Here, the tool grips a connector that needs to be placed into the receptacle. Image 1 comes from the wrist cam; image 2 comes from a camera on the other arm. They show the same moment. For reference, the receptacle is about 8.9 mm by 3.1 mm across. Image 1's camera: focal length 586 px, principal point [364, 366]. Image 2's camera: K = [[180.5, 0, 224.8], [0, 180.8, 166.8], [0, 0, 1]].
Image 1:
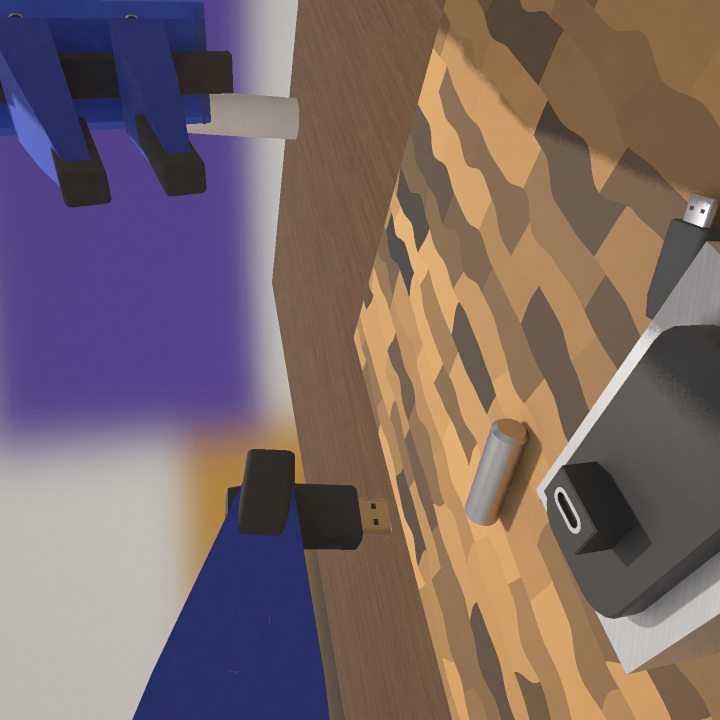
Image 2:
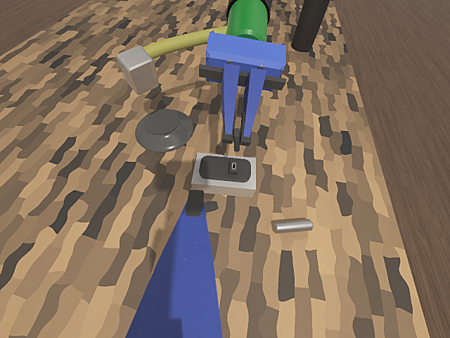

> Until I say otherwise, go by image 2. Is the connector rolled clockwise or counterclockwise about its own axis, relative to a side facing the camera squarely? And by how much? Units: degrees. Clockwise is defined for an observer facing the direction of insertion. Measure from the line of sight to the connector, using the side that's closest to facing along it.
Hard to tell from this view: probably between 37° clockwise and 8° counterclockwise. A closer look or another angle would help.
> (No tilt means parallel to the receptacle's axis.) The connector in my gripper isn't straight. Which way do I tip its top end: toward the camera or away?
Away from the camera.
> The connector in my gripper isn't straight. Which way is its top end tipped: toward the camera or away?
Toward the camera.
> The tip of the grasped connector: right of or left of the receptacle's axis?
right
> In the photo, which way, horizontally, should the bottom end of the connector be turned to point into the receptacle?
Left
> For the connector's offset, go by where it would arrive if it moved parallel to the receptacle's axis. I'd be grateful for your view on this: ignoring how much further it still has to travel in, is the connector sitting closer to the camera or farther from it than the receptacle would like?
closer
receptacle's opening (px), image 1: [567, 509]
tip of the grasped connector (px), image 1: [387, 517]
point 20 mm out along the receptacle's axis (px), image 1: [487, 521]
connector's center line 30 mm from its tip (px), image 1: [243, 514]
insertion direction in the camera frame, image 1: [0.96, -0.06, 0.28]
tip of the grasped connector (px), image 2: [237, 150]
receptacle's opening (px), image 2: [234, 165]
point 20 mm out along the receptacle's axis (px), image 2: [235, 157]
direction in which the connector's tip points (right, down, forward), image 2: [0.08, 0.44, 0.90]
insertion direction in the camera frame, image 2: [-0.04, 0.51, 0.86]
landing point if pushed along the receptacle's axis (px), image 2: [234, 168]
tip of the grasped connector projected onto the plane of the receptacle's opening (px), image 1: [558, 494]
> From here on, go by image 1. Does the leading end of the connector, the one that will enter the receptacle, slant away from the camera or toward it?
away
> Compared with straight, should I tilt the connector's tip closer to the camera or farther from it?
Closer to the camera.
